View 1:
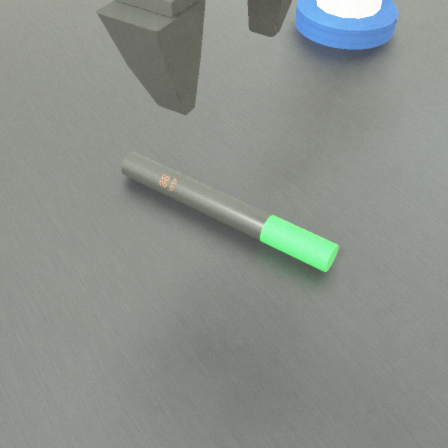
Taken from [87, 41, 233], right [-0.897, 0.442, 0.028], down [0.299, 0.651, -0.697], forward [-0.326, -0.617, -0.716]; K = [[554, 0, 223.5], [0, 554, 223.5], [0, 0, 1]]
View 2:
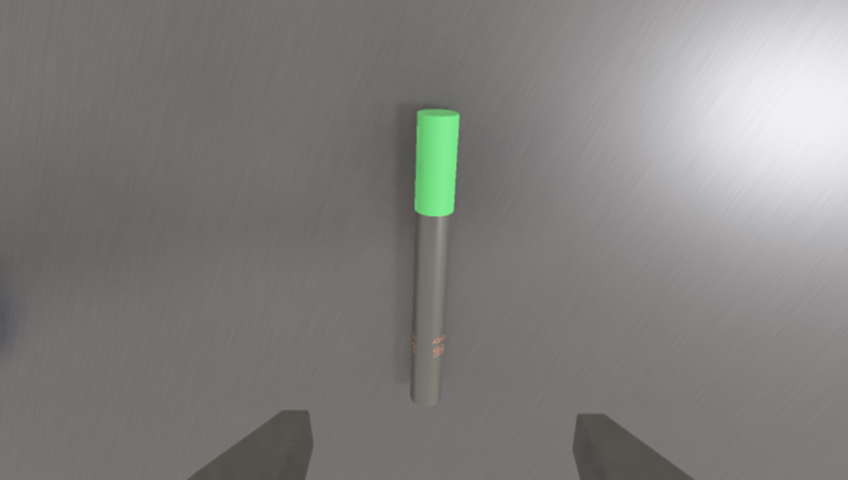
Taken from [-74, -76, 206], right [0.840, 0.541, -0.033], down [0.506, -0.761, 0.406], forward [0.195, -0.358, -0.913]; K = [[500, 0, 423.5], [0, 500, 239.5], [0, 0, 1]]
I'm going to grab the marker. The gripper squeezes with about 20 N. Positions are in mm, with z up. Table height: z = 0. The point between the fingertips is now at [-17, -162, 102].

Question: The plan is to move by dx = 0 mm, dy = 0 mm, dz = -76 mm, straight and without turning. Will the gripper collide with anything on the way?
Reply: No

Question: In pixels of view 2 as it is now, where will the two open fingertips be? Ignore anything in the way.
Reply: [354, 291] and [529, 291]

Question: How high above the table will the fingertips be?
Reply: 27 mm
